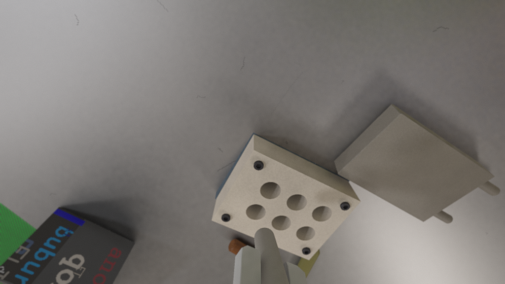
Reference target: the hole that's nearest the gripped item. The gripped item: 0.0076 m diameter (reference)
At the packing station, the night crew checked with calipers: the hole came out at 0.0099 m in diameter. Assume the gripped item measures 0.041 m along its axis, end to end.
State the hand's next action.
Tilt the gripped item's tail end 5° left and 22° away from the camera, pivoting on its tip. Move the gripped item 3.9 mm right. Then guide it straight in.
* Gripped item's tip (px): (264, 237)
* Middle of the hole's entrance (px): (270, 190)
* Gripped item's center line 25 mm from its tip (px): (272, 276)
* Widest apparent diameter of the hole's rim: 21 px
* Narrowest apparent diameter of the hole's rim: 17 px
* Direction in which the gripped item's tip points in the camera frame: [-0.04, -0.04, 1.00]
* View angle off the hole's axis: 36°
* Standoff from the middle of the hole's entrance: 28.2 mm
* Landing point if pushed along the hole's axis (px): (262, 191)
